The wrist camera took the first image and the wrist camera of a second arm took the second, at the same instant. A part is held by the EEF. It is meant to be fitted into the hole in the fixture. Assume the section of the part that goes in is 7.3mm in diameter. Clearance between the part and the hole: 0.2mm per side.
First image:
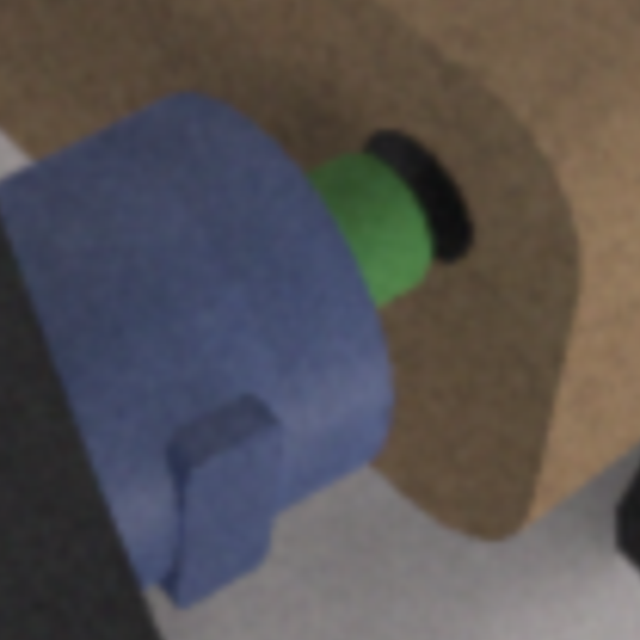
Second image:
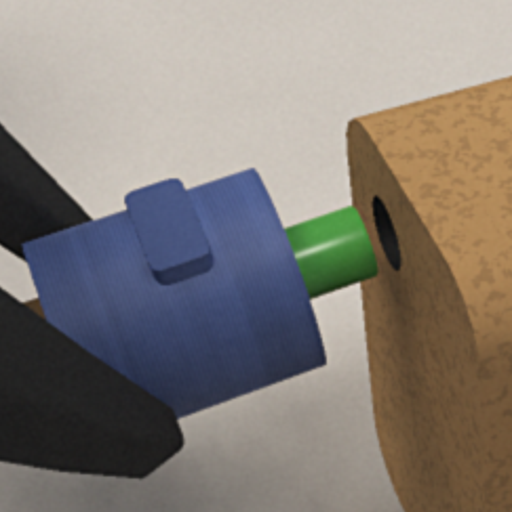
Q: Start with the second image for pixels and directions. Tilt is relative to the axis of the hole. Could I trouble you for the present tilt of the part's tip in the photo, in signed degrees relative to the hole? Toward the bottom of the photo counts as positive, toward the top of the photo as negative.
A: -3°
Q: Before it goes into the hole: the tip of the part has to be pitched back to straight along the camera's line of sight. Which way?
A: Away from the lens
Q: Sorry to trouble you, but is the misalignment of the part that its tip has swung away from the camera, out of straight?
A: No
